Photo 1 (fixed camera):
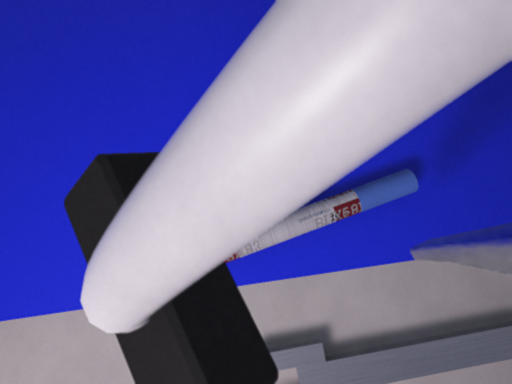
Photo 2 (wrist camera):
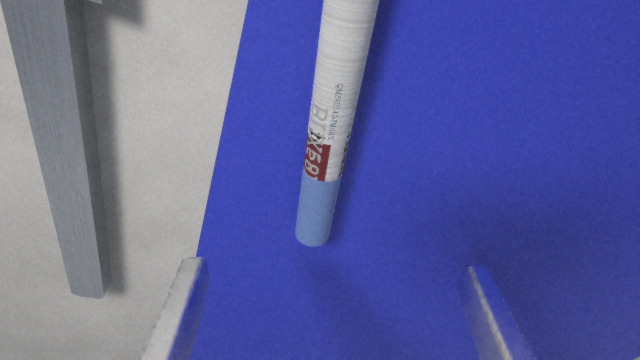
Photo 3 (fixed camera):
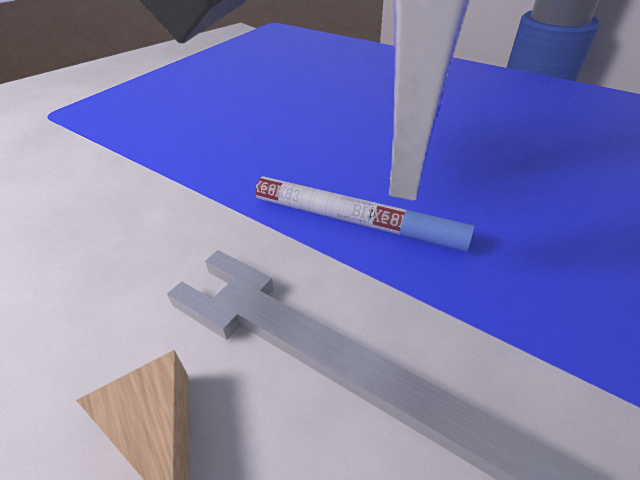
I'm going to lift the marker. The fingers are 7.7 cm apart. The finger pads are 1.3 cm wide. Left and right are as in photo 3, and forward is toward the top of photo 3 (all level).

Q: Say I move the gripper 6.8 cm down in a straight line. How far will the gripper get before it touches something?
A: About 5.7 cm
